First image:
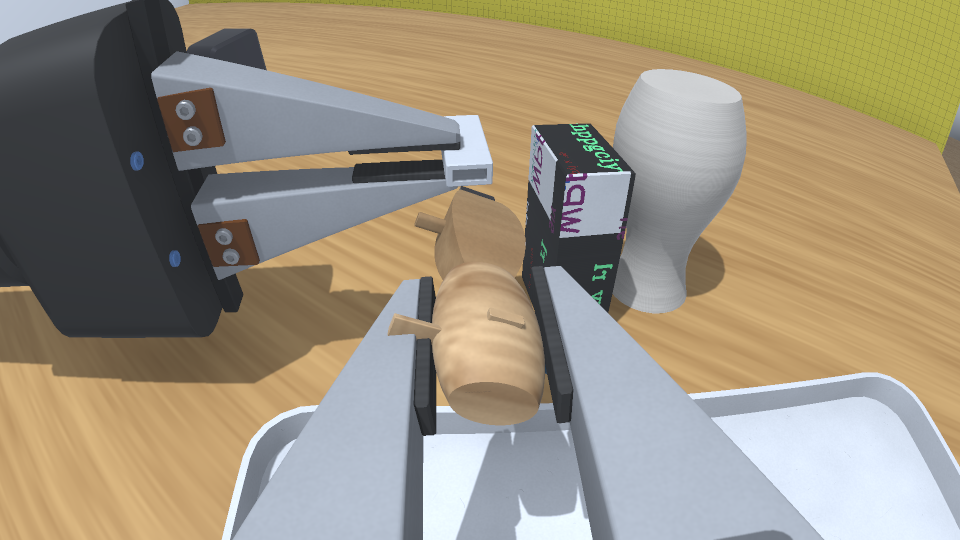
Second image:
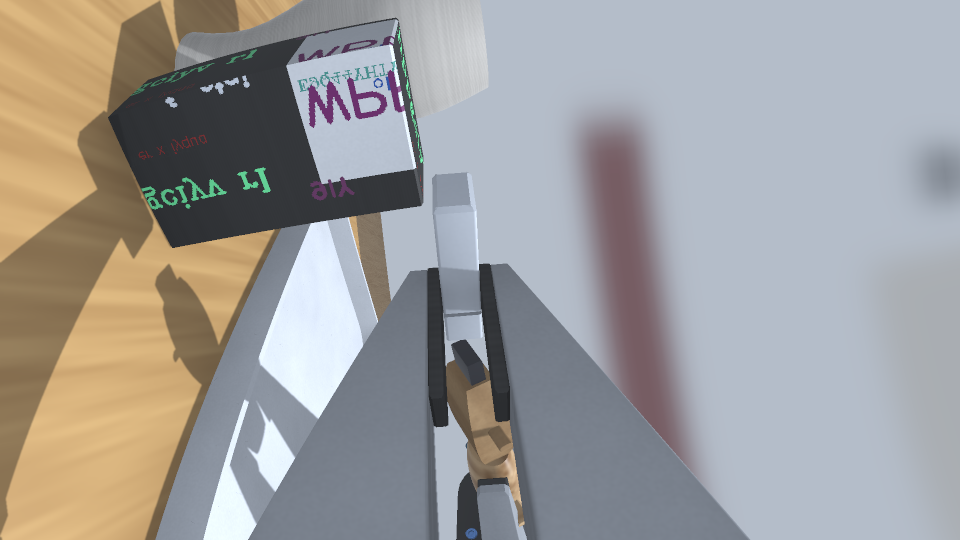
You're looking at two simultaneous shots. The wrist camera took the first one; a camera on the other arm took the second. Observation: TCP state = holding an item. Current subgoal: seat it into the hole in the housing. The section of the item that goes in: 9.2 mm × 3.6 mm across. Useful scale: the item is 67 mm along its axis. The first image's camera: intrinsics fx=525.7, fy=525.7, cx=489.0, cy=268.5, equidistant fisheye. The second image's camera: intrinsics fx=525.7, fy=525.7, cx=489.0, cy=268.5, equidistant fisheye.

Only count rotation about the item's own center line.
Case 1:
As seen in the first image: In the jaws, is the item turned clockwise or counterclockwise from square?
Clockwise
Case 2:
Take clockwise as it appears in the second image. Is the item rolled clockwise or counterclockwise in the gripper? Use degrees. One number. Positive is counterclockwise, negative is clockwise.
27
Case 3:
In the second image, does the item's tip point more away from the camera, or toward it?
Toward
